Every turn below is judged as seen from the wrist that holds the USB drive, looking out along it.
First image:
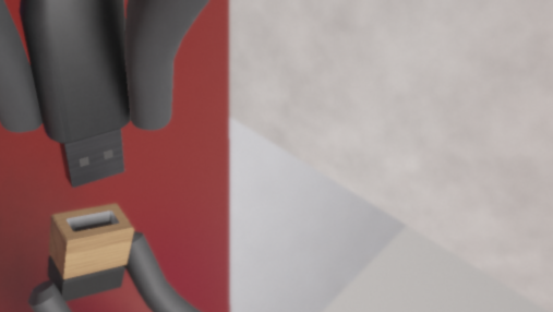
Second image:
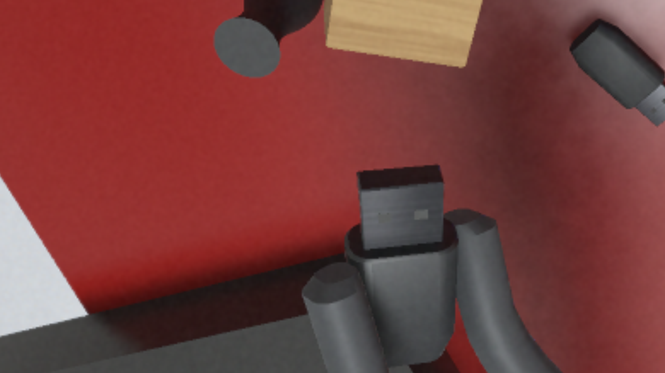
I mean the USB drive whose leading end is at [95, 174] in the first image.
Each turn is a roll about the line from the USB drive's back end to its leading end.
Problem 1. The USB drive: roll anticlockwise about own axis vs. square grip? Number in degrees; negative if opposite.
25
